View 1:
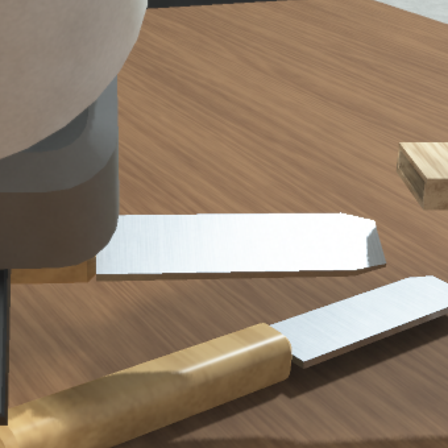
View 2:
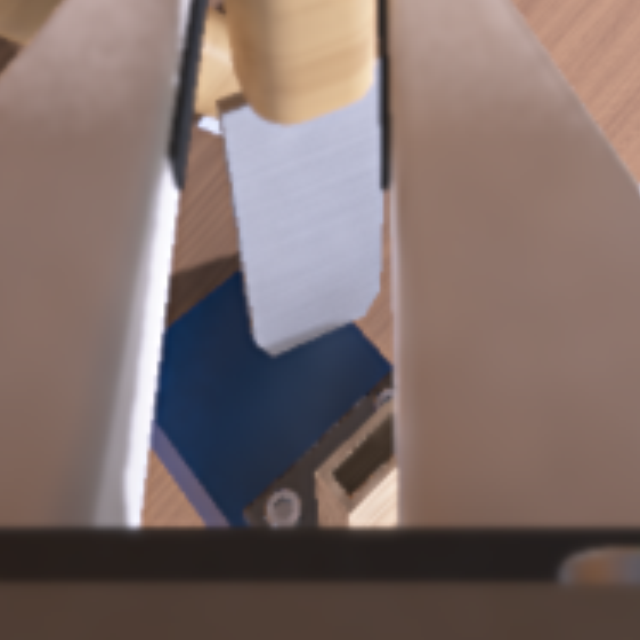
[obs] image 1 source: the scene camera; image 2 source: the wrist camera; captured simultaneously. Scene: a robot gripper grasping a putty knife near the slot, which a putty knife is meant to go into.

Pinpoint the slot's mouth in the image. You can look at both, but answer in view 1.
(410, 174)
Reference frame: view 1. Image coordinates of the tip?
(379, 243)
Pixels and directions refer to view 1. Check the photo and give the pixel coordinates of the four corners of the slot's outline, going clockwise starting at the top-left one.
(399, 150), (424, 182), (422, 201), (398, 167)
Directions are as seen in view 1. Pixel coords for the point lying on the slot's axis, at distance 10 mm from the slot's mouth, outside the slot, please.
(369, 174)
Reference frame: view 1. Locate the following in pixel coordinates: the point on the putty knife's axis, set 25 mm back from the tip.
(276, 244)
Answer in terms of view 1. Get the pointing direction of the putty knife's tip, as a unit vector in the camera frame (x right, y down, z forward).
[0.98, -0.02, 0.18]
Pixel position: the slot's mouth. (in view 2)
(395, 430)
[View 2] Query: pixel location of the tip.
(317, 332)
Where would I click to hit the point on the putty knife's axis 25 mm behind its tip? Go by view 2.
(313, 255)
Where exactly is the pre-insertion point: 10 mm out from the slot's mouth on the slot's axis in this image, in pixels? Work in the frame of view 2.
(397, 404)
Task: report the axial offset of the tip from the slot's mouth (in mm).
6.1
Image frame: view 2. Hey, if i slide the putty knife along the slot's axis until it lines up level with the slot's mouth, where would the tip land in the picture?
(318, 349)
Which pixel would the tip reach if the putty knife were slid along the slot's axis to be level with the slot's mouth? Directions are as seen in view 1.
(404, 243)
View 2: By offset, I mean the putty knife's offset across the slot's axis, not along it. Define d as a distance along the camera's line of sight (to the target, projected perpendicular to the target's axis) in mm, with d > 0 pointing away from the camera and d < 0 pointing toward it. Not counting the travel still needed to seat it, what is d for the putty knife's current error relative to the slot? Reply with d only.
12.2
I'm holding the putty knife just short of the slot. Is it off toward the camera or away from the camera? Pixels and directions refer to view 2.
It's off away from the camera.
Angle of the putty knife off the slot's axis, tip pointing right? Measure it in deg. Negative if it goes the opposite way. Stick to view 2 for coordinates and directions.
0
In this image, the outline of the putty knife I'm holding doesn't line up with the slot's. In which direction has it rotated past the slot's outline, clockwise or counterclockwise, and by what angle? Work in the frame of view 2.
Clockwise, 18°.
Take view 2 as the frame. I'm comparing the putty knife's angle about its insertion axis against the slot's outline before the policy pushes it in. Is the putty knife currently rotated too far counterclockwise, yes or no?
No.
